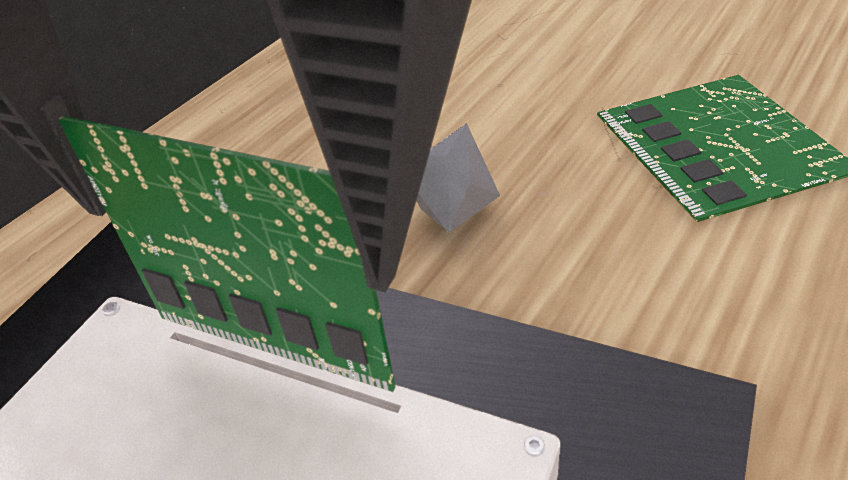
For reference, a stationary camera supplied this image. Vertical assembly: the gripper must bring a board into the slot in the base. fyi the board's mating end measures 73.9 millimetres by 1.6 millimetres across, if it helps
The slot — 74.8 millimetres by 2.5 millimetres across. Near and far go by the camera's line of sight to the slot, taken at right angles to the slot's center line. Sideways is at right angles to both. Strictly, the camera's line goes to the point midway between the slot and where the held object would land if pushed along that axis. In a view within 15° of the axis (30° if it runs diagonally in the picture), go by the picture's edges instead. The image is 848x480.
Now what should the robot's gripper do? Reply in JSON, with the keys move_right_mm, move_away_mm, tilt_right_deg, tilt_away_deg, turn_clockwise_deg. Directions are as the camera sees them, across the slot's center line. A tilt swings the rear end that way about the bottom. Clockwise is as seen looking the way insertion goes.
{"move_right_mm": 0.0, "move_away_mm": 0.0, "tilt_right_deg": 0, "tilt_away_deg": 0, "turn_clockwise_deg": 0}
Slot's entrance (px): (278, 369)
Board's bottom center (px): (271, 351)
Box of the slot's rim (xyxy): [171, 332, 399, 412]
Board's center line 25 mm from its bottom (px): (247, 288)
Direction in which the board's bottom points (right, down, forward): [0.09, 0.73, 0.68]
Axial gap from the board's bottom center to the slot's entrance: 8 mm
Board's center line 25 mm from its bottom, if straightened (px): (247, 288)
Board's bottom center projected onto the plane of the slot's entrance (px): (278, 369)
